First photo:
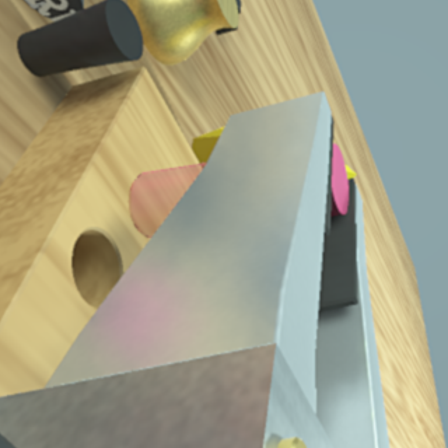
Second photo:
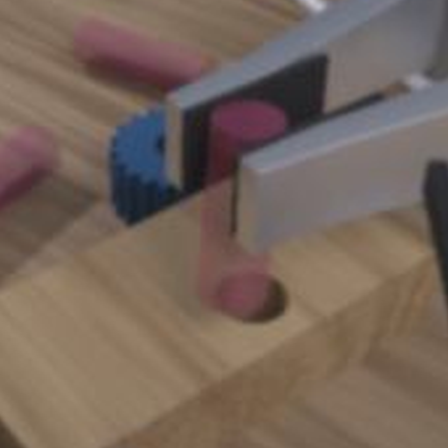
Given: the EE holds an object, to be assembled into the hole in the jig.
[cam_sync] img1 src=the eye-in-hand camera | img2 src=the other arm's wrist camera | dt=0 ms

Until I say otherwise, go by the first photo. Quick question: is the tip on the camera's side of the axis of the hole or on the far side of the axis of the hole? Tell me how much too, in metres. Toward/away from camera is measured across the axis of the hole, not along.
far side, 0.005 m
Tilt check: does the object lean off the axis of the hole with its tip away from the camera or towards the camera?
away
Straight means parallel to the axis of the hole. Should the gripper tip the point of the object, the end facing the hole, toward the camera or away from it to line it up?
Toward the camera
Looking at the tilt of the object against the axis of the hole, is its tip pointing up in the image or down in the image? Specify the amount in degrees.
up, 5°
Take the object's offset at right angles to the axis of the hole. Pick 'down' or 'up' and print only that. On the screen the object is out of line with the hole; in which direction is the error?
up
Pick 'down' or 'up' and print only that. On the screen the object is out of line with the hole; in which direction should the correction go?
down
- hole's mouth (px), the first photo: (99, 267)
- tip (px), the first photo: (146, 205)
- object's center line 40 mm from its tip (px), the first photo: (322, 181)
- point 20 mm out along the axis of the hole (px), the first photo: (187, 247)
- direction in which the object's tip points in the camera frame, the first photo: [-0.97, 0.14, 0.20]
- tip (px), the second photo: (230, 295)
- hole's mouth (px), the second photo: (252, 296)
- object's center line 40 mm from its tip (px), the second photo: (247, 134)
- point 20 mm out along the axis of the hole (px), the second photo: (256, 228)
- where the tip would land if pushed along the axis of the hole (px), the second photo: (229, 330)
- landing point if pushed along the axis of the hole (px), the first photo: (103, 215)
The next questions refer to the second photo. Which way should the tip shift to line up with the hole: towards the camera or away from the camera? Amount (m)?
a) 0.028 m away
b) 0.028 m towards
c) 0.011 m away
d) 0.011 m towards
c
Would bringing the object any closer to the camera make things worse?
Yes
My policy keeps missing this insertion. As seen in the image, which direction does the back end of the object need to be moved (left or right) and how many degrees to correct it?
Left, 3 degrees
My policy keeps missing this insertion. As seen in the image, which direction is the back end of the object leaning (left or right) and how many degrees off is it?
Right, 3 degrees
